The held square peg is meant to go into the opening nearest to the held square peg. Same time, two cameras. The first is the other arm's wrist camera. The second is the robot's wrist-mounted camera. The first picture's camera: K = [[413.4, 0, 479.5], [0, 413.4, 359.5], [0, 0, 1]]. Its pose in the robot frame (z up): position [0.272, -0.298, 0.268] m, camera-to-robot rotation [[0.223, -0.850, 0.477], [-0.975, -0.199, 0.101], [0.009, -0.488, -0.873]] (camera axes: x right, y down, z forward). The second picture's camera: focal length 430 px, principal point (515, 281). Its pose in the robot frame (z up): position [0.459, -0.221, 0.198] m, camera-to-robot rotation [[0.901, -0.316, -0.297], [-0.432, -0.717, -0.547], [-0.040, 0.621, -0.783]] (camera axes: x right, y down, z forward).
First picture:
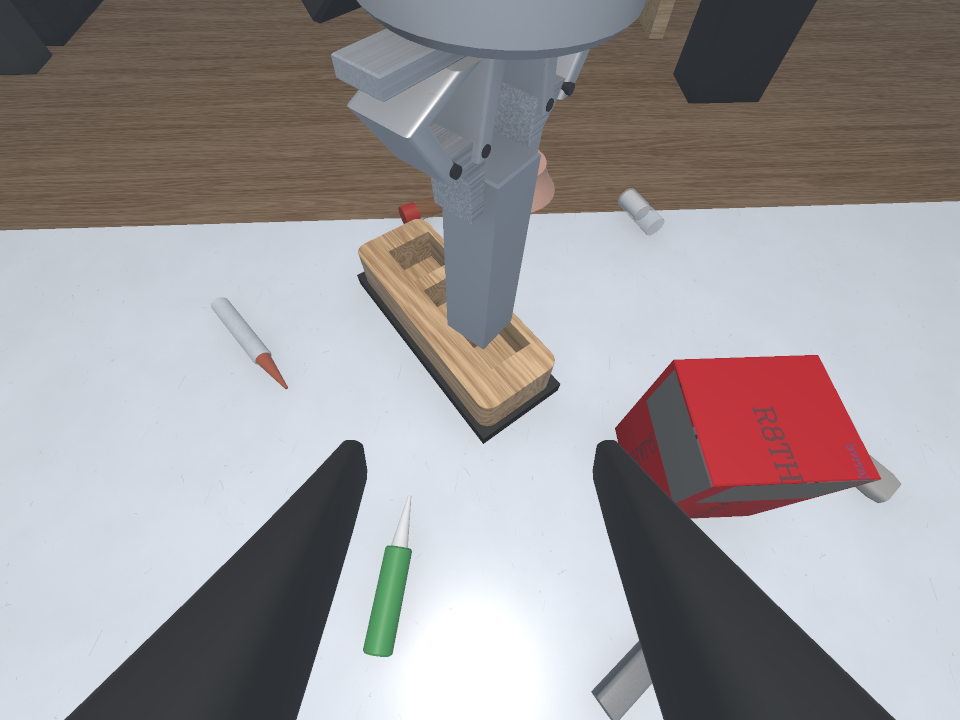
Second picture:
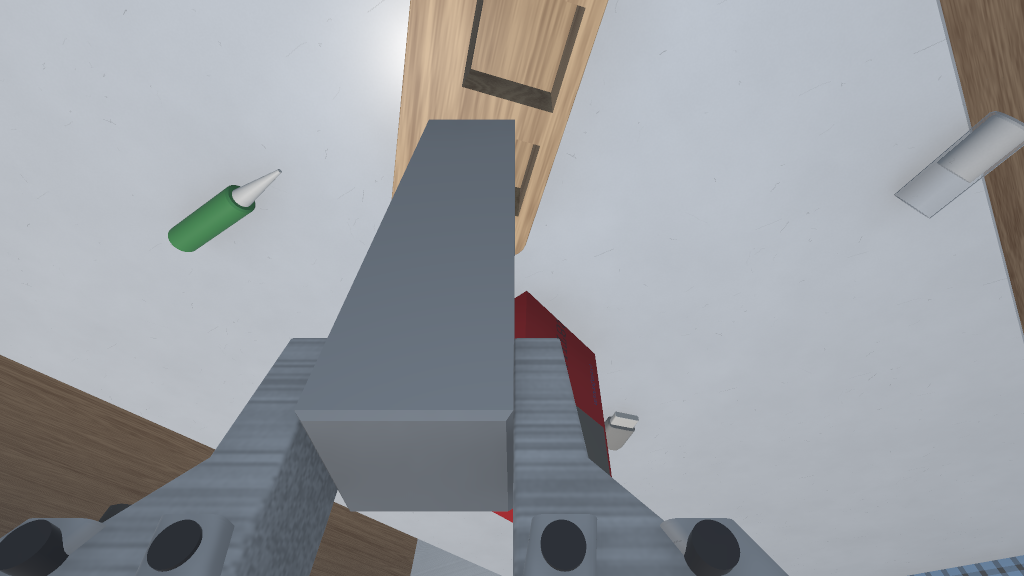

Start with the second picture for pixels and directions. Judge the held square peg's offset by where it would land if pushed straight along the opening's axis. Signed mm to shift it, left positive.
-6.7 mm

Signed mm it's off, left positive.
6.7 mm

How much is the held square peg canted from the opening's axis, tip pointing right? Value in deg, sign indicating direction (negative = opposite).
-2

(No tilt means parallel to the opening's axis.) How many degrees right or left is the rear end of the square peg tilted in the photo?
2° right.

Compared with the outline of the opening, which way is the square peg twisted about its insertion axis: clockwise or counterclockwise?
It's twisted counterclockwise.

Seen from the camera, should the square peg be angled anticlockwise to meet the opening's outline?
No

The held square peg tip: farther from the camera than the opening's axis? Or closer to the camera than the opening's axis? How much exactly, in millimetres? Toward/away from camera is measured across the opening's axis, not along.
9.3 mm closer

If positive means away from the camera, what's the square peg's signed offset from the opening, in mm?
-9.3 mm

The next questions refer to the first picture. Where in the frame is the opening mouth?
(496, 339)

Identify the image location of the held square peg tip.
(479, 323)

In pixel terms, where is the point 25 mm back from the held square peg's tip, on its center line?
(481, 298)

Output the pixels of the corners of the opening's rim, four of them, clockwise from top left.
(462, 334), (500, 311), (530, 343), (491, 369)

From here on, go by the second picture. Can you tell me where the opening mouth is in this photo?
(490, 173)

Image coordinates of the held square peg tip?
(474, 159)

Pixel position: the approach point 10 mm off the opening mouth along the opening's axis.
(487, 184)

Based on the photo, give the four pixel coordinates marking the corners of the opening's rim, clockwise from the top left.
(457, 122), (540, 145), (518, 216), (444, 197)

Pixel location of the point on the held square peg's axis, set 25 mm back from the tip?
(468, 192)

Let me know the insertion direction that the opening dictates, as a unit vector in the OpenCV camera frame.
[0.04, -0.62, 0.78]

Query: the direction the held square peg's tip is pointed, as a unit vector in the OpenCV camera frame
[0.00, -0.63, 0.78]

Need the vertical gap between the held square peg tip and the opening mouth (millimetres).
12.5

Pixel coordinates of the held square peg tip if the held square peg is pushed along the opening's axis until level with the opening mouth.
(478, 145)

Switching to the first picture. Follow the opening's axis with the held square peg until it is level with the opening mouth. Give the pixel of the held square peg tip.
(479, 334)
